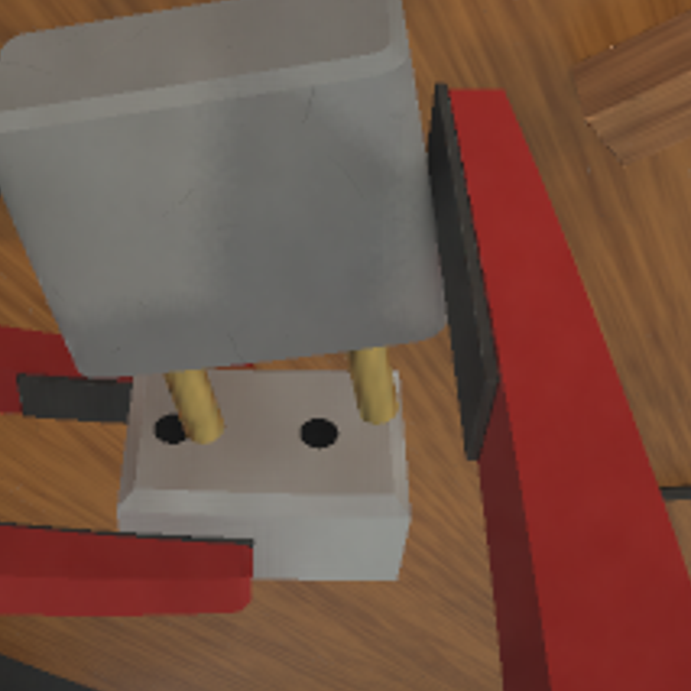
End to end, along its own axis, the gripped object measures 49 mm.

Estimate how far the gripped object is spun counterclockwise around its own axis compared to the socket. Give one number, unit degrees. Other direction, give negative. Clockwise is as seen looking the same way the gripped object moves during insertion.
0

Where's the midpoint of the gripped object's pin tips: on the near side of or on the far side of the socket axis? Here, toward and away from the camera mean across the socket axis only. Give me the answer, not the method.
Near side

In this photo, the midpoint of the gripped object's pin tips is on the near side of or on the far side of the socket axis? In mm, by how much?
14.7 mm to the near side

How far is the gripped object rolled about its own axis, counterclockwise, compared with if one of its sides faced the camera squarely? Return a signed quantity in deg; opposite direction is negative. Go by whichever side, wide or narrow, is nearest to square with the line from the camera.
-13

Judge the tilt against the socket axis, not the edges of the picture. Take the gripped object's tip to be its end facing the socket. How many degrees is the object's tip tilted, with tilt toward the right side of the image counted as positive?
13°

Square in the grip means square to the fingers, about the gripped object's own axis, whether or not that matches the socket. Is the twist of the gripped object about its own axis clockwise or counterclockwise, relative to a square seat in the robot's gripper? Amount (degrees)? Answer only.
0°

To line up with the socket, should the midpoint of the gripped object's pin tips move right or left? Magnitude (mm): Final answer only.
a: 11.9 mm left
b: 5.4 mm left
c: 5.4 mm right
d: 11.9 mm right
b

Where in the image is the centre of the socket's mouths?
[245, 431]

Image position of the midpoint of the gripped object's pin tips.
[292, 422]

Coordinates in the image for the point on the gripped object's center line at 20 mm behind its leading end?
[255, 294]

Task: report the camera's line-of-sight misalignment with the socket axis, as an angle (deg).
37

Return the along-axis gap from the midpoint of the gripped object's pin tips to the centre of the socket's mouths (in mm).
21.4

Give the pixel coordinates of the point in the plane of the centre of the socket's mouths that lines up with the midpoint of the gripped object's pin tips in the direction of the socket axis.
[284, 526]

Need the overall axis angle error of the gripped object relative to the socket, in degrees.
13
